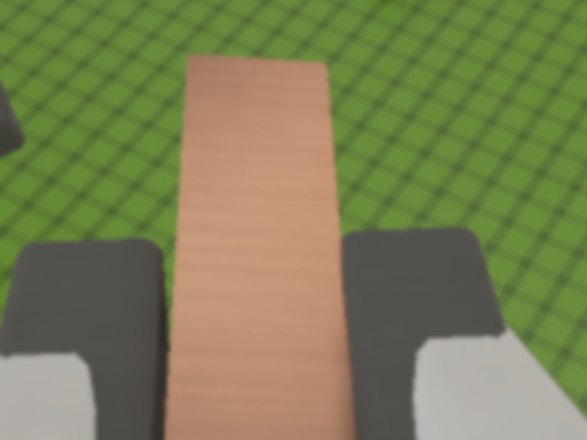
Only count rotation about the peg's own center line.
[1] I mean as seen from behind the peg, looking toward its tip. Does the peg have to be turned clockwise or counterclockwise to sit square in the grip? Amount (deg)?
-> counterclockwise, 5.8°
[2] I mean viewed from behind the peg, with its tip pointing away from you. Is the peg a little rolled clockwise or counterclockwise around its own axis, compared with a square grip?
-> clockwise
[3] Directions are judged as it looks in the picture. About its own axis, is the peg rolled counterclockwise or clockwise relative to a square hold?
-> clockwise
